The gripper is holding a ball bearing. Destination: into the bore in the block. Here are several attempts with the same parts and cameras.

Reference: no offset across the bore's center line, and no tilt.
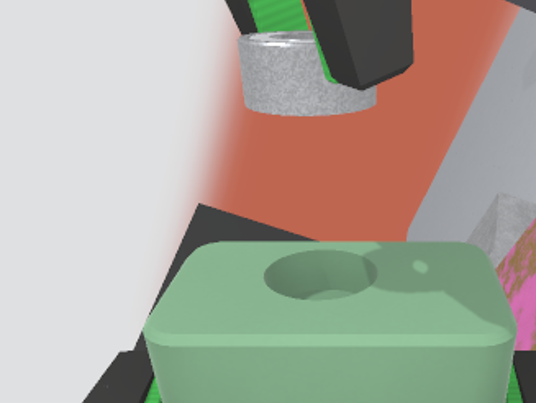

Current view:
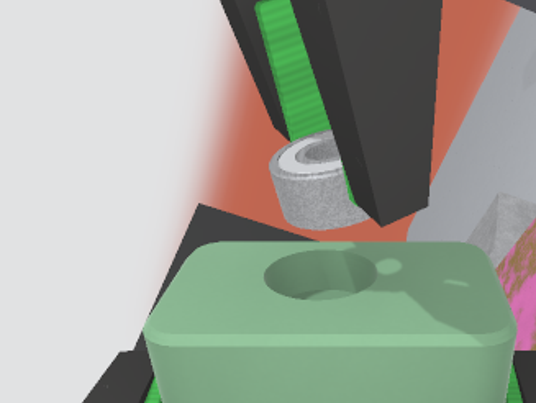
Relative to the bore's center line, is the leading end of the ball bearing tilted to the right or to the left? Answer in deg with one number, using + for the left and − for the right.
-11
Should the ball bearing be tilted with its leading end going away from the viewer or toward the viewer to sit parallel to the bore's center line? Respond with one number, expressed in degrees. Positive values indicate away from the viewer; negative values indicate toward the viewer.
-6
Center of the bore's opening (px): (321, 272)
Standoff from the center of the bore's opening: 11 mm

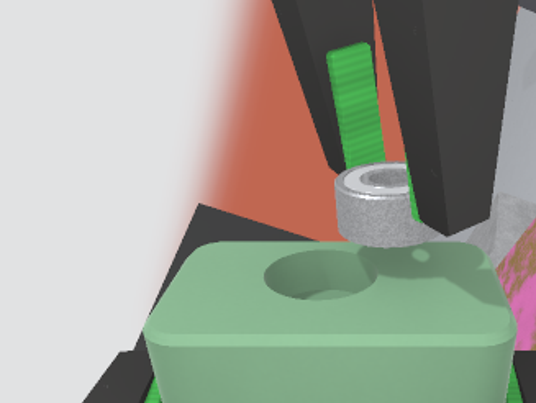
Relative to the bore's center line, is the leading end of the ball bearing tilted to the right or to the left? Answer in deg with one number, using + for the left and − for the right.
-3
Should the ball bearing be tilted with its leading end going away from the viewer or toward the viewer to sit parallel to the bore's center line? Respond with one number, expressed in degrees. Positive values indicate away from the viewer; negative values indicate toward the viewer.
-1
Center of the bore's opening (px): (321, 272)
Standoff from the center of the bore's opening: 5 mm

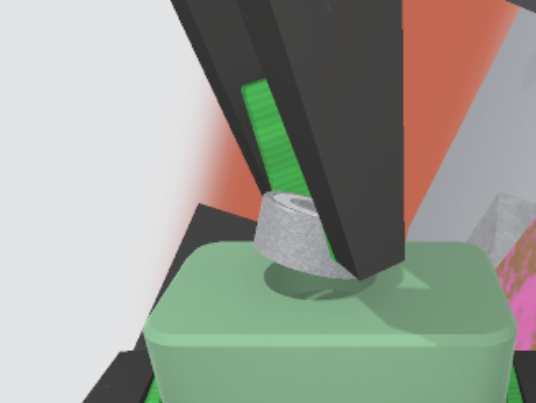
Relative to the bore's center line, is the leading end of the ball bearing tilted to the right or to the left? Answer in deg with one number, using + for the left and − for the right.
17
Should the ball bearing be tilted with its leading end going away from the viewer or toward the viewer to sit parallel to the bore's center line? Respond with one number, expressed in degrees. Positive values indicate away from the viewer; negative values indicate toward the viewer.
9
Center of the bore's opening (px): (321, 272)
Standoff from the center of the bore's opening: 3 mm

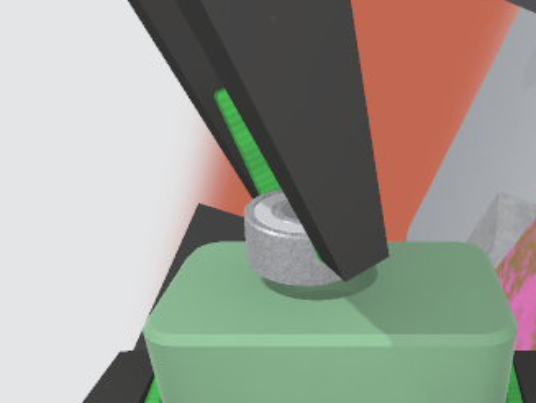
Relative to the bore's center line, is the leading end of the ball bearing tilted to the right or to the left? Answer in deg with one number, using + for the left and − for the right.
4
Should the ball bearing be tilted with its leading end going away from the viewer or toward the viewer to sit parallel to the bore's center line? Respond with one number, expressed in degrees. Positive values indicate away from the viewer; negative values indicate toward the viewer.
-4
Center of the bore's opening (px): (321, 272)
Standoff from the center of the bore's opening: 3 mm

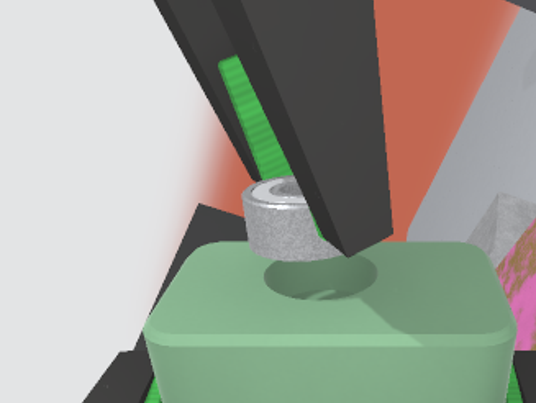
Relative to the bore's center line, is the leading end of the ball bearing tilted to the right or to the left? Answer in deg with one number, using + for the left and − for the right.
-1
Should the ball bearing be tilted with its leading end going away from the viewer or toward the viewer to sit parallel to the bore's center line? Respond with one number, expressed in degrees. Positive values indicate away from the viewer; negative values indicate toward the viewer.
3
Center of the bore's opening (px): (321, 272)
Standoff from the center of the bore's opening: 6 mm

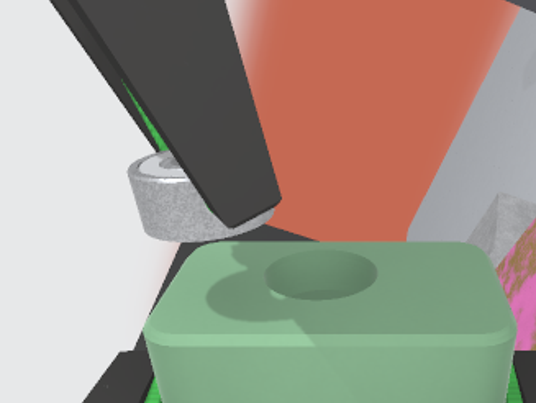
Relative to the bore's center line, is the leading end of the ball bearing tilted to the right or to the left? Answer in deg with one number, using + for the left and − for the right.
-3
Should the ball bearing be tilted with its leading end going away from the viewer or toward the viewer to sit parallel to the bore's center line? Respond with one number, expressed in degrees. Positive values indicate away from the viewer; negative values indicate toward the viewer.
1
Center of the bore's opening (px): (321, 272)
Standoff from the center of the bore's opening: 12 mm

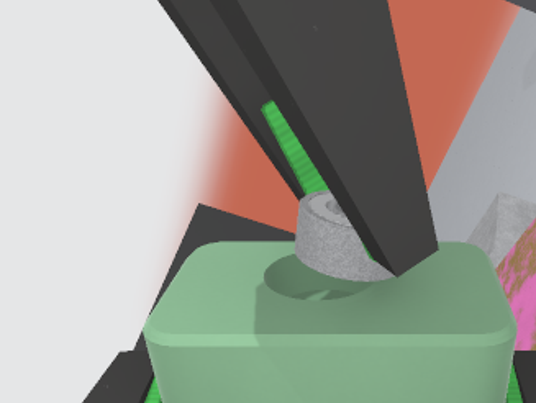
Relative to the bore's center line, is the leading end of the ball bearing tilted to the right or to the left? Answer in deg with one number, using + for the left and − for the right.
10
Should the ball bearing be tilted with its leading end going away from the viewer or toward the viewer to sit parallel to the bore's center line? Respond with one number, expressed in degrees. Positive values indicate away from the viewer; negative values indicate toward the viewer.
0
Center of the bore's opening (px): (321, 272)
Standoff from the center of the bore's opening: 2 mm
